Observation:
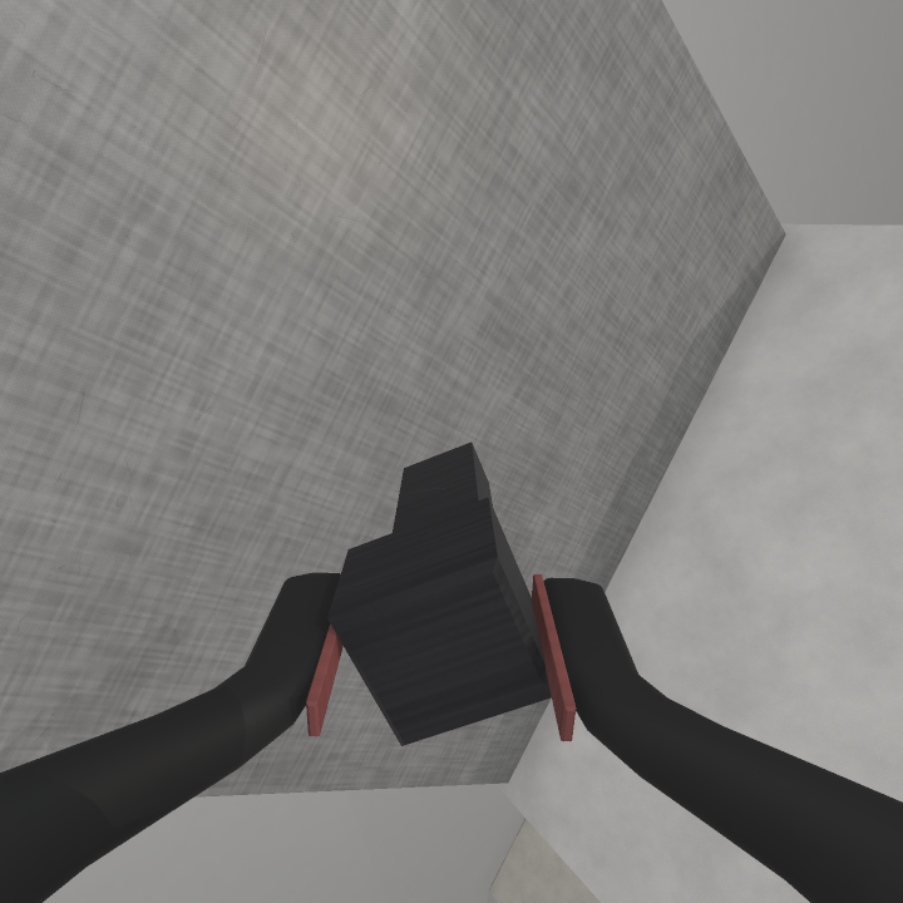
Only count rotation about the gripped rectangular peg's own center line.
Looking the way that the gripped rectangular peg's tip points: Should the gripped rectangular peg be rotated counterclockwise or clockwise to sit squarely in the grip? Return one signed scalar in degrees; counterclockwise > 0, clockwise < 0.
-24
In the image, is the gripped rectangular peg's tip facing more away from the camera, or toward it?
away
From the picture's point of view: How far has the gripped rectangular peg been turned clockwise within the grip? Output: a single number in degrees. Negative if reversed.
-24
